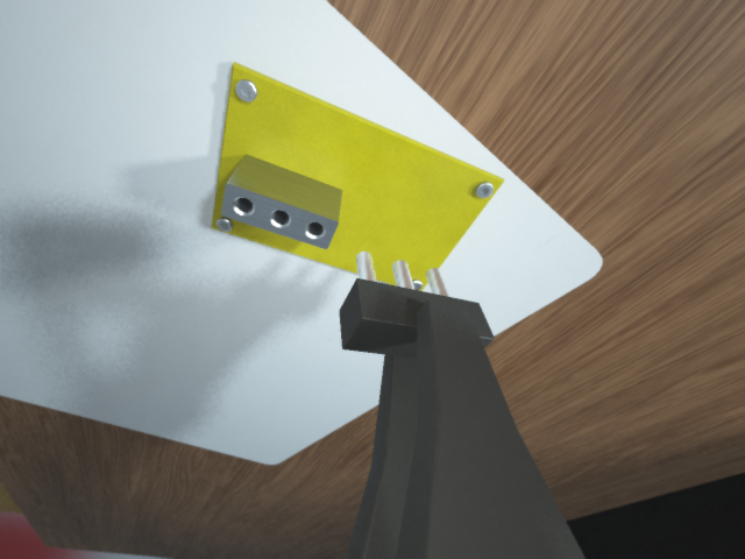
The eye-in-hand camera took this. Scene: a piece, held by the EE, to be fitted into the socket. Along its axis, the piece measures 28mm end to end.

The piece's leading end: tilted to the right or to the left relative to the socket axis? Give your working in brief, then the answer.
Leading end at [399, 265]
20 mm back along its center line: [413, 317]
If it were straight, that would be at [404, 315]
The difference has a component of 10.2 px to the right
At about 3.71 px/mm, that's 10.2 / 3.71 = 2.7 mm
Its back end leans asin(2.7 / 20) = 8° that way, so its leading end points to the left
=> left
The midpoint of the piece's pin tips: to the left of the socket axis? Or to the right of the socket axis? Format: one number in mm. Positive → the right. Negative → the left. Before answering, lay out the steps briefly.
Leading end at [399, 265], socket at [280, 218]
Gap along the axis ≈ 16.6 mm
Pushed straight in, it lands at [397, 233]
Its miss has a component of 117.6 px to the right
Scale that way ≈ 2.98 px/mm
Offset = 117.6 / 2.98 = 39.5 mm
=> 39.5
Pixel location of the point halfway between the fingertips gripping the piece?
[424, 332]
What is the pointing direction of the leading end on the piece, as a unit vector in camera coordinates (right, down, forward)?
[-0.11, -0.71, 0.69]
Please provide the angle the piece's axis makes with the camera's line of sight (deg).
46°
